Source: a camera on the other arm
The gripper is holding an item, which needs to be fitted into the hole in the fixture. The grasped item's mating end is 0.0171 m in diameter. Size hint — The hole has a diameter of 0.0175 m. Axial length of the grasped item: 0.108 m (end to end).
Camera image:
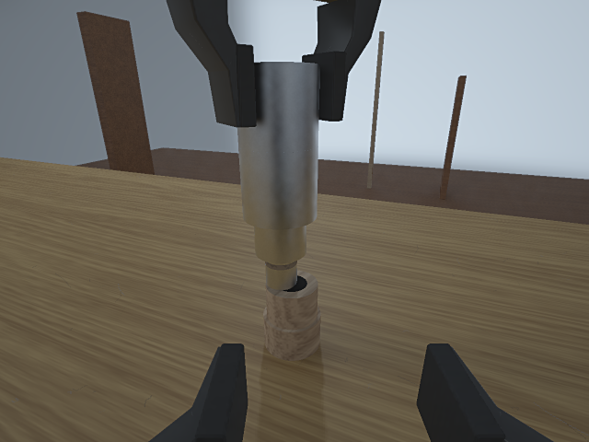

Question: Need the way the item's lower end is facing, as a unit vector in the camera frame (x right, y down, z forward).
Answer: [0.00, 0.93, 0.37]

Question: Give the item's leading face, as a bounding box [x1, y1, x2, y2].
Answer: [266, 274, 296, 290]

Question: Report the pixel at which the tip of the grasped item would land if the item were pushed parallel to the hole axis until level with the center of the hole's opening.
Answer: [281, 285]

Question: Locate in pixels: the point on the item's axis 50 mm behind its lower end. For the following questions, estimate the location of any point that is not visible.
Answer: [279, 195]

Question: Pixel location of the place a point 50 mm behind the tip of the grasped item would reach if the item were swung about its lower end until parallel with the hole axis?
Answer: [279, 195]

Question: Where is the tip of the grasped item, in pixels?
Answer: [281, 281]

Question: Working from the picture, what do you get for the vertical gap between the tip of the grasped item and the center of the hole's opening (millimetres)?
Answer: 2 mm

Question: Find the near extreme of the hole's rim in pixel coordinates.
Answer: [292, 292]

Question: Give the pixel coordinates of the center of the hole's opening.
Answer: [291, 283]
